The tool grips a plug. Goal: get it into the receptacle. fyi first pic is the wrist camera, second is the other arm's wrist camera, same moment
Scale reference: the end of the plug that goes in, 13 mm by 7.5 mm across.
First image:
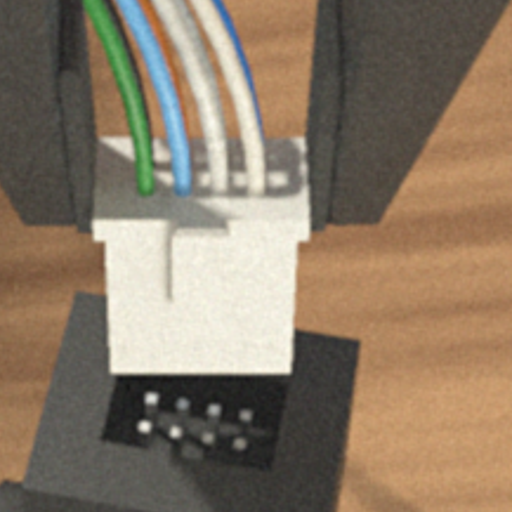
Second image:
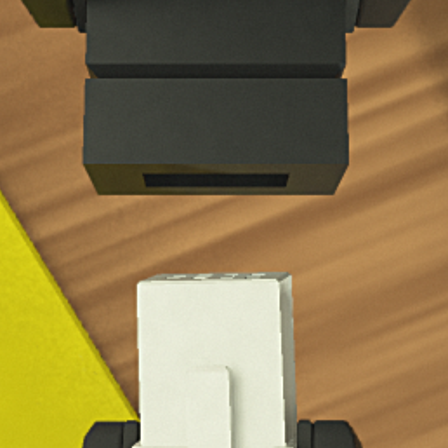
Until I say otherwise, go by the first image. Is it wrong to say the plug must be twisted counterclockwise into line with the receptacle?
Yes

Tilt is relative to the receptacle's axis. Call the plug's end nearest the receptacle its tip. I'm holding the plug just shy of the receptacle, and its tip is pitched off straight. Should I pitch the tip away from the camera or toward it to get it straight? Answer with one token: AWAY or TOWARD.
AWAY

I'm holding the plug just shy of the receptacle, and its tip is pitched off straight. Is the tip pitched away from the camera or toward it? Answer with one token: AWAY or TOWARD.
TOWARD

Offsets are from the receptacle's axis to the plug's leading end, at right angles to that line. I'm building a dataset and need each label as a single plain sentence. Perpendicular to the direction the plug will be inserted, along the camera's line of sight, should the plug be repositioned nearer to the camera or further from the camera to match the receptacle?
It should be repositioned nearer to the camera.

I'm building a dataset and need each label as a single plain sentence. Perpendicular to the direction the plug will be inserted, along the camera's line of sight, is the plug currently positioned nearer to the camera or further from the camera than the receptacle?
It is positioned further from the camera.

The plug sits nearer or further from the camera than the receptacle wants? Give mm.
Further, 1.8 mm.
